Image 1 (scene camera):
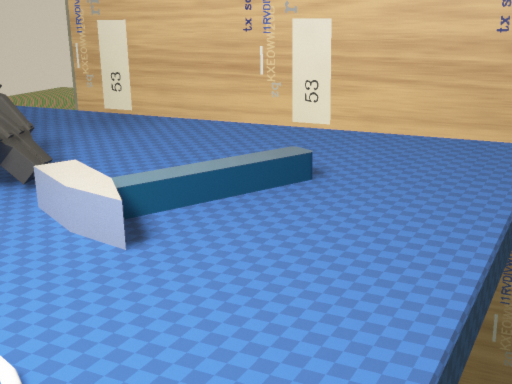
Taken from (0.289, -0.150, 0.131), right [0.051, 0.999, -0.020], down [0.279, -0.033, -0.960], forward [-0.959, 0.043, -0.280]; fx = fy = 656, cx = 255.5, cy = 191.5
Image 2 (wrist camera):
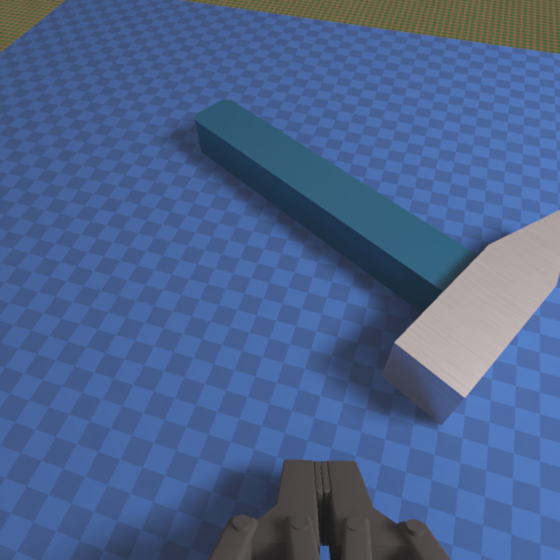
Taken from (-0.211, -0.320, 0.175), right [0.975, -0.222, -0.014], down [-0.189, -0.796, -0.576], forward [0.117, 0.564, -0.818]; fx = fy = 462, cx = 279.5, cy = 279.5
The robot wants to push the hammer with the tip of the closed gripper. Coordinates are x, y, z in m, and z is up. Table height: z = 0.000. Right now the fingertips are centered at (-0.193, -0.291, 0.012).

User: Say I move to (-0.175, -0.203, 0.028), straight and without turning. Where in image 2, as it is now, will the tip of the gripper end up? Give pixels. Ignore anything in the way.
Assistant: (306, 245)

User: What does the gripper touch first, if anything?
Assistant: Nothing

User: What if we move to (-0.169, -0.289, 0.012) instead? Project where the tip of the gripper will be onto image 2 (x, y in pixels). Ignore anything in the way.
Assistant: (385, 463)
